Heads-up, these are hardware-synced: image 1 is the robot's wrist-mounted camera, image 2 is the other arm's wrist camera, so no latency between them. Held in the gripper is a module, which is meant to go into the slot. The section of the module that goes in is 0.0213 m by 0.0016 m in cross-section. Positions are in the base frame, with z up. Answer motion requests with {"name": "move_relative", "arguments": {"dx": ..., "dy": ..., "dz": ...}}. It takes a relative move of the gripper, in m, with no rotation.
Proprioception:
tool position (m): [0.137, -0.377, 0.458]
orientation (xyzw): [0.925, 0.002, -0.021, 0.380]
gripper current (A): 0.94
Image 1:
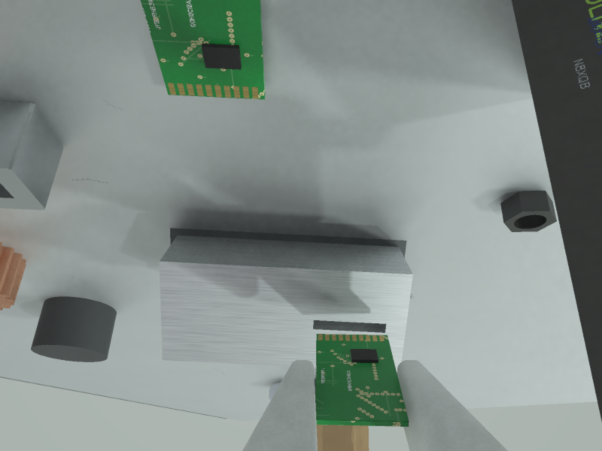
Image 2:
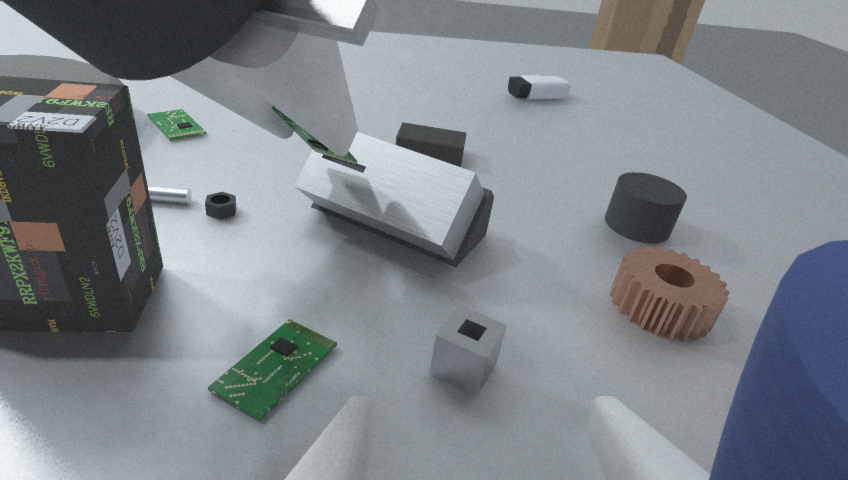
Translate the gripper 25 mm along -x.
{"name": "move_relative", "arguments": {"dx": -0.025, "dy": 0.000, "dz": 0.000}}

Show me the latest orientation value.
[0.925, 0.002, -0.021, 0.380]
